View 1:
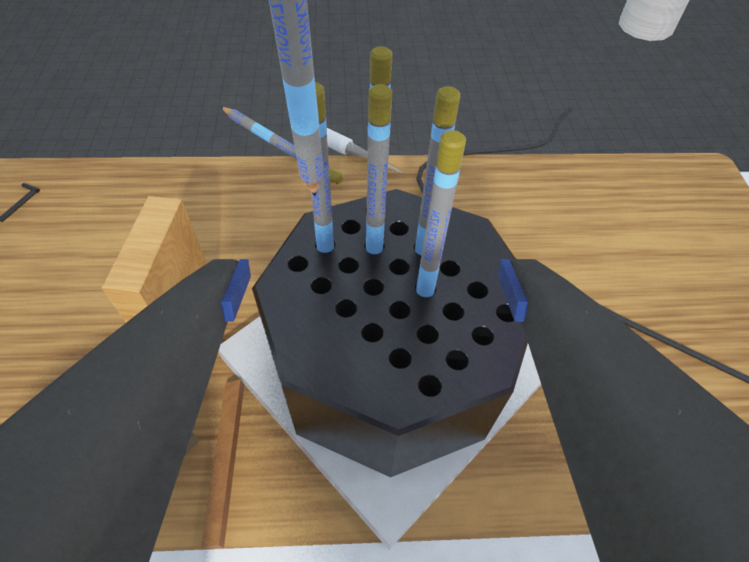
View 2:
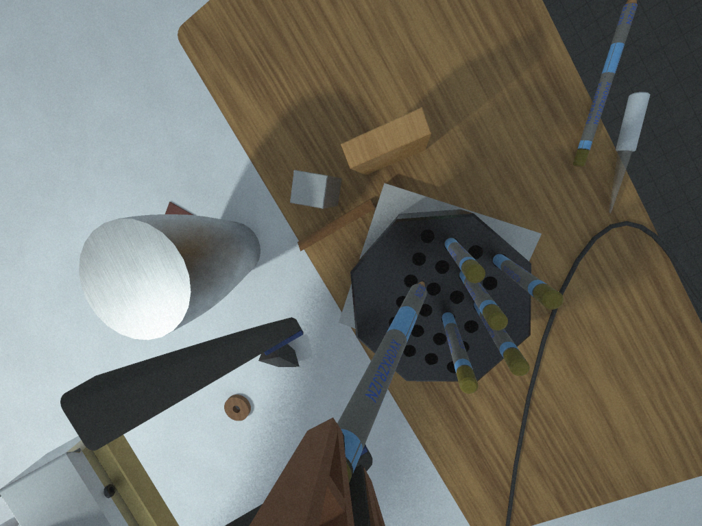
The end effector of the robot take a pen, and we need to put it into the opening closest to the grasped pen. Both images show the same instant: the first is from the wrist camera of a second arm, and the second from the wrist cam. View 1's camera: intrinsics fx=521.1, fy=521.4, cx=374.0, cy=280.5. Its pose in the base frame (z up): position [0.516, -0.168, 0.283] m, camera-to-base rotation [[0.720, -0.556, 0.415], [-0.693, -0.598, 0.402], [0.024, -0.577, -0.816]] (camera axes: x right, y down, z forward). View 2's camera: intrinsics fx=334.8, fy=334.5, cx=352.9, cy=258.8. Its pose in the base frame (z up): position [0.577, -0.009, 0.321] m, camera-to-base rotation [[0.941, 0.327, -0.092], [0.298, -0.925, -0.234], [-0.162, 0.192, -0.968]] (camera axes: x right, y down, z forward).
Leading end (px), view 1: (314, 195)
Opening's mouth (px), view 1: (321, 285)
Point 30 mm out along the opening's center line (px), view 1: (317, 245)
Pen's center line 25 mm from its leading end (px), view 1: (309, 156)
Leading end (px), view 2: (423, 281)
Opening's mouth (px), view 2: (419, 259)
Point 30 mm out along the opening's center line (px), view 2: (420, 268)
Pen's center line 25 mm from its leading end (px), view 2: (414, 299)
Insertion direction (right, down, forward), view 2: [0.16, -0.19, 0.97]
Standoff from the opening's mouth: 0.0603 m
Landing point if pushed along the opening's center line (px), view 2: (420, 260)
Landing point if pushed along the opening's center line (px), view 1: (323, 284)

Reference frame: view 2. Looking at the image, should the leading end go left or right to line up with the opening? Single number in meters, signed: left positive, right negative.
+0.0008

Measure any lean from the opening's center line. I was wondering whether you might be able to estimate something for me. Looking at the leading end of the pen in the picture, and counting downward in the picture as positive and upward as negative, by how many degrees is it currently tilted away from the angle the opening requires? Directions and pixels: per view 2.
-7°

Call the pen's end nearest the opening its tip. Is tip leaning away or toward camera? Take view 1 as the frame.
away

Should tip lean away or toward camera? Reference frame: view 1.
toward
